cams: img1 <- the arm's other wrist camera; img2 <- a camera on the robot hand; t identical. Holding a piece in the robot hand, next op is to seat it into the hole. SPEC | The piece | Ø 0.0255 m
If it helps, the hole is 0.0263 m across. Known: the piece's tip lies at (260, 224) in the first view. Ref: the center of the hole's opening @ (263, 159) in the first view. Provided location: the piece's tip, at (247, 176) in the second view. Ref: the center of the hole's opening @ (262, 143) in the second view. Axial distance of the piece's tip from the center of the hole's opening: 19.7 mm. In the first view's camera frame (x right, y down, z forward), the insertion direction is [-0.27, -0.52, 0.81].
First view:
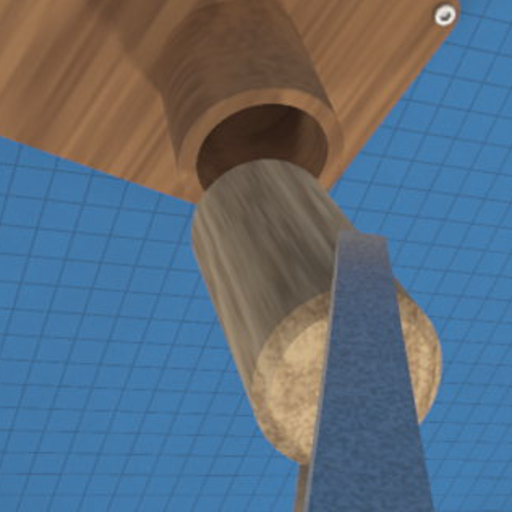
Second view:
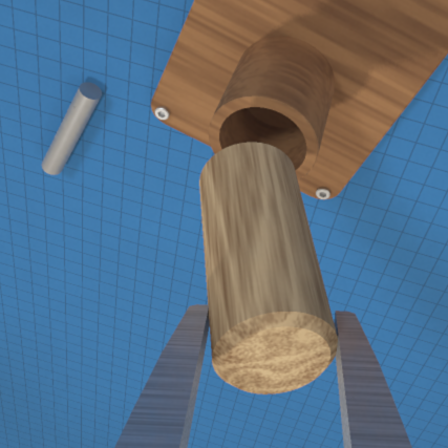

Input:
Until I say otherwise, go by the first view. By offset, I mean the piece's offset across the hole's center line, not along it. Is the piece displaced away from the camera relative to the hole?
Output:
No
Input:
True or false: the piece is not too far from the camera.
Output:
True
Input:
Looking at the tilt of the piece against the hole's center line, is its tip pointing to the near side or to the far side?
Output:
far side
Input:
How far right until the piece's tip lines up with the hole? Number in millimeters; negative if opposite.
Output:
4.1
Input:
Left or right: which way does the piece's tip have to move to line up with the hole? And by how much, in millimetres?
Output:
4.1 mm right
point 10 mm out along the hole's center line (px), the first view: (273, 191)
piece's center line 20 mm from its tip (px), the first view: (286, 268)
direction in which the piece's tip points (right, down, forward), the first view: [-0.29, -0.20, 0.94]
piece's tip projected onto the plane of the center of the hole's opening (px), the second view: (263, 131)
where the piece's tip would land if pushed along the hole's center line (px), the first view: (240, 158)
